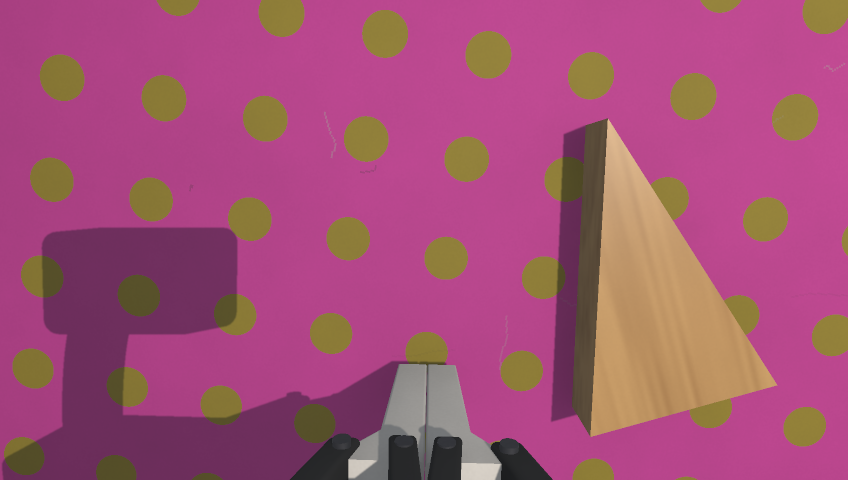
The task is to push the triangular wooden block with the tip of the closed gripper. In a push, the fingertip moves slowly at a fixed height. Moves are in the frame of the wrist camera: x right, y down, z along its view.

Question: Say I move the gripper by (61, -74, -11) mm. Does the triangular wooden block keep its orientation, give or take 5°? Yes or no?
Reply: No
